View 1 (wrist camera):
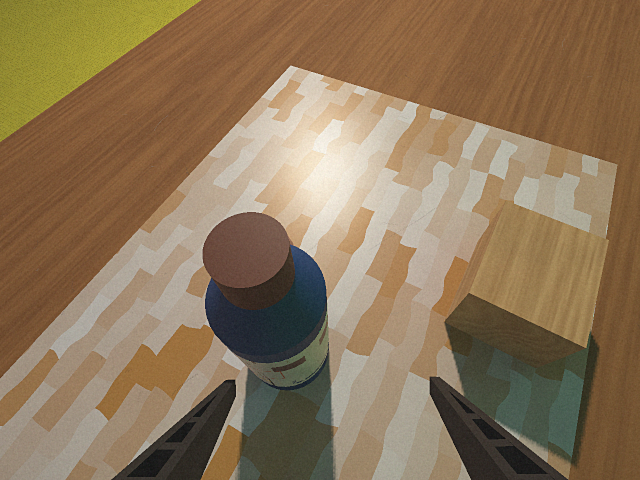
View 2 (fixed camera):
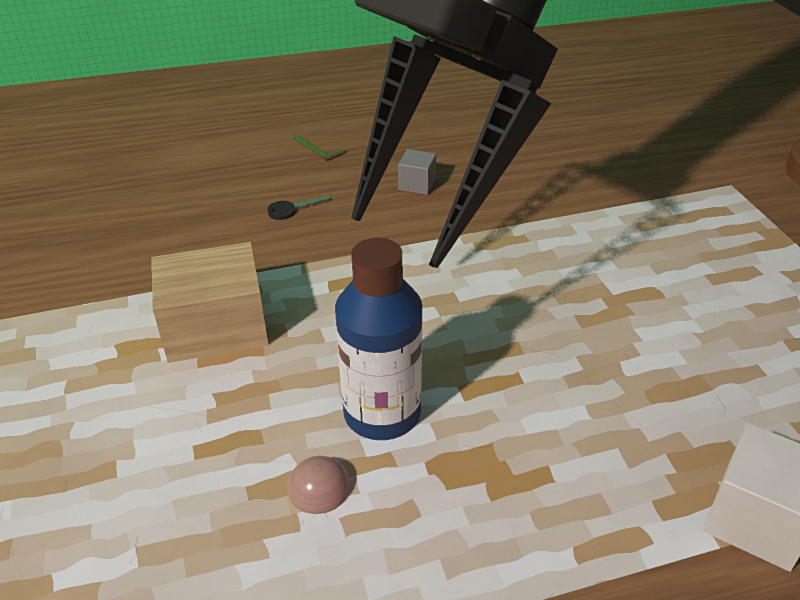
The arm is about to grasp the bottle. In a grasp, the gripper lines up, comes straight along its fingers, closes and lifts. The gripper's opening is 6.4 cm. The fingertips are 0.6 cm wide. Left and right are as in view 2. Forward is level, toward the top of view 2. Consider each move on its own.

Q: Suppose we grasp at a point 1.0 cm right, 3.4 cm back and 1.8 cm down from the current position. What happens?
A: It slips out as the fingers close.

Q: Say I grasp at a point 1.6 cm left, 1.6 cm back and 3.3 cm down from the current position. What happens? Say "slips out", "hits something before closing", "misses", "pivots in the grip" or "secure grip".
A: hits something before closing

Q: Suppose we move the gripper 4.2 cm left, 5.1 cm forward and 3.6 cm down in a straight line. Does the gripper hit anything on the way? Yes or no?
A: No

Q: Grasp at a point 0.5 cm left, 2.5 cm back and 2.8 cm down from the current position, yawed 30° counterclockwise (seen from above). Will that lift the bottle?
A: No

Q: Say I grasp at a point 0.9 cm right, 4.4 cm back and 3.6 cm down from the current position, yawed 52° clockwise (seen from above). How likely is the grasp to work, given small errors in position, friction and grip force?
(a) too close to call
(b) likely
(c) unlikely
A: a

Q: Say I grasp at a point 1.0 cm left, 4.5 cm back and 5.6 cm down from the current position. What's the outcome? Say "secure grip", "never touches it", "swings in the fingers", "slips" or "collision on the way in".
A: secure grip
